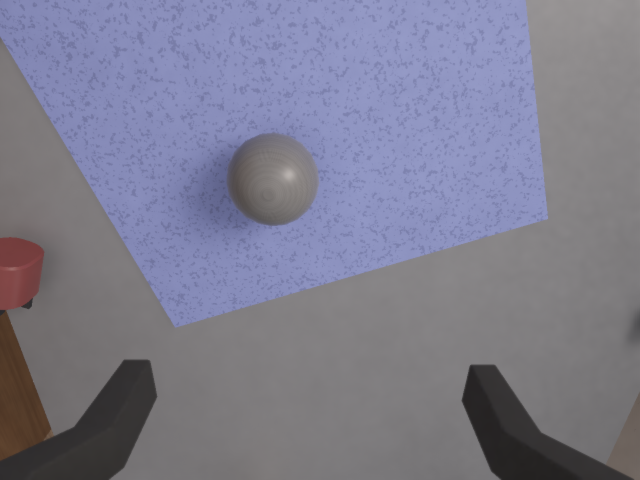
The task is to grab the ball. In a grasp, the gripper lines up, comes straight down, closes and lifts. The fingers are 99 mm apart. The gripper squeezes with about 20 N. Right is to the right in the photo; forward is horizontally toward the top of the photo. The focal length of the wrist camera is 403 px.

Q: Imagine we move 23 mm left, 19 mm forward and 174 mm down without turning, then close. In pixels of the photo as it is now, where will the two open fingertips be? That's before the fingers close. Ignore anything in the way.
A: (208, 172) and (352, 175)

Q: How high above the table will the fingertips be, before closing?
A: 32 mm

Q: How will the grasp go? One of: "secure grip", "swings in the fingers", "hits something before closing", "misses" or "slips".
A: secure grip

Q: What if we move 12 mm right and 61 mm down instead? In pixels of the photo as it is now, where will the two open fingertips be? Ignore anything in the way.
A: (230, 280) and (448, 284)

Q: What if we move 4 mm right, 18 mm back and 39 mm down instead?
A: (205, 343) and (438, 346)

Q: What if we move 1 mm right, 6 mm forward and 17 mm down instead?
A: (170, 330) and (453, 335)

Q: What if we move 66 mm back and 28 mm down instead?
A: (202, 445) and (422, 447)
